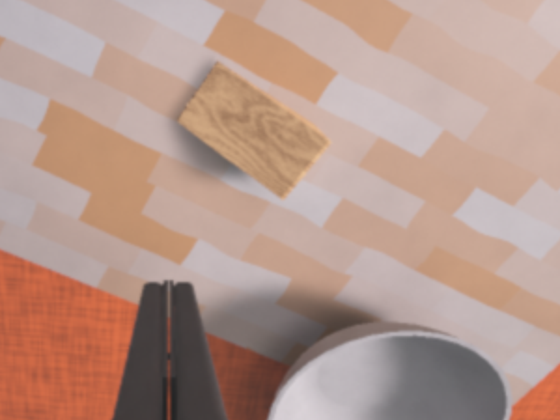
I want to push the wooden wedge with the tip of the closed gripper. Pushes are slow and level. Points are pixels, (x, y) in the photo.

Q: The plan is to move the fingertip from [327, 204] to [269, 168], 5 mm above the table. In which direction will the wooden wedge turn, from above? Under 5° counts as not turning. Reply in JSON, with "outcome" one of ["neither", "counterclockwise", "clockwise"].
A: {"outcome": "clockwise"}
